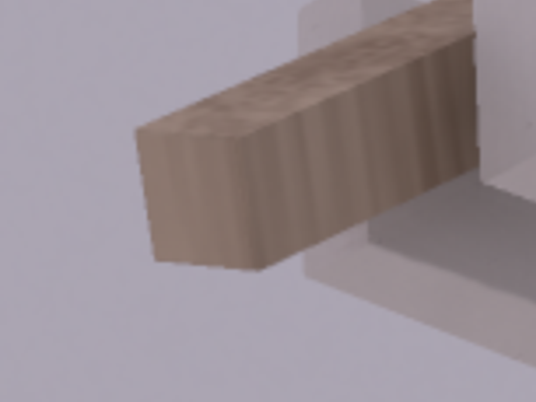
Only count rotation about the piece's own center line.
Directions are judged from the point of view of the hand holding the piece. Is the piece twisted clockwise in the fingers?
no
